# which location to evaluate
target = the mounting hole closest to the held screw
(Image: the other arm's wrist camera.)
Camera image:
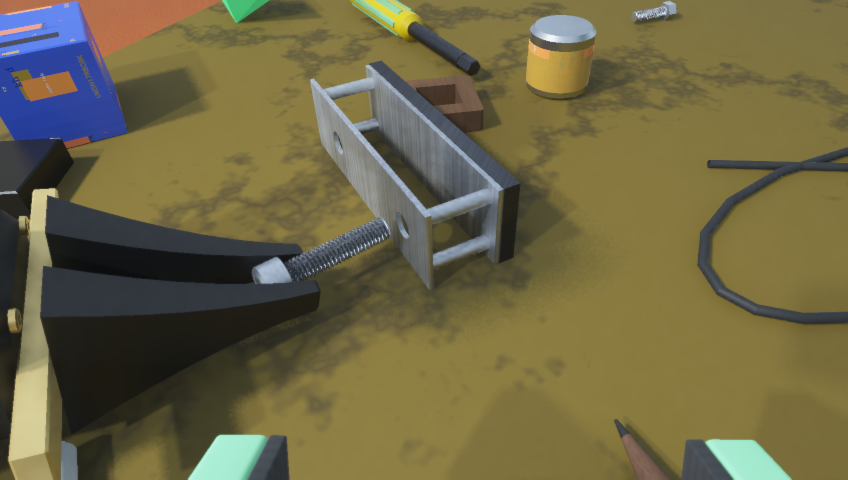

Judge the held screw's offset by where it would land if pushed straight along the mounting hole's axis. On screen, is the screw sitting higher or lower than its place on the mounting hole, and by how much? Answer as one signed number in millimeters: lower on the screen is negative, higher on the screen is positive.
+1 mm
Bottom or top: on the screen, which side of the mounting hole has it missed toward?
top
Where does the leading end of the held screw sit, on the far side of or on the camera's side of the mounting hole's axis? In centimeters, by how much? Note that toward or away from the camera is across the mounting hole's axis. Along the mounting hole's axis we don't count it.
far side, 0.2 cm
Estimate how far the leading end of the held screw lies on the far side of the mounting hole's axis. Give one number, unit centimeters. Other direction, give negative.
0.2
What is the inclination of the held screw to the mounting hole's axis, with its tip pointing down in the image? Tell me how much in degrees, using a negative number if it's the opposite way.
-6
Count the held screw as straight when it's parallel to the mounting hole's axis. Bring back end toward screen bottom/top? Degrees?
Toward screen top, 6°
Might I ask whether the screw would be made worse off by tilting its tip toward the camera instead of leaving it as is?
No
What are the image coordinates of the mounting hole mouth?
(402, 225)
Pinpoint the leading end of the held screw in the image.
(384, 227)
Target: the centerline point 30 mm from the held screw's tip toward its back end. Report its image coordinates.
(299, 268)
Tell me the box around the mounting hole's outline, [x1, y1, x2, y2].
[396, 211, 408, 239]
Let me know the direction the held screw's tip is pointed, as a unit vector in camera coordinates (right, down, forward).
[0.80, -0.42, 0.44]
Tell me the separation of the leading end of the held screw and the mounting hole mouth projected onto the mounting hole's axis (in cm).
0.5 cm
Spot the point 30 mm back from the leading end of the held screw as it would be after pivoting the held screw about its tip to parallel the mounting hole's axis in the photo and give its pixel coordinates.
(293, 260)
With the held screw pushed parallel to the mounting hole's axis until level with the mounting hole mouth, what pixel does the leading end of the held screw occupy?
(399, 222)
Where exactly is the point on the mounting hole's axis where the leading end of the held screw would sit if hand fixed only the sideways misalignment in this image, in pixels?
(387, 231)
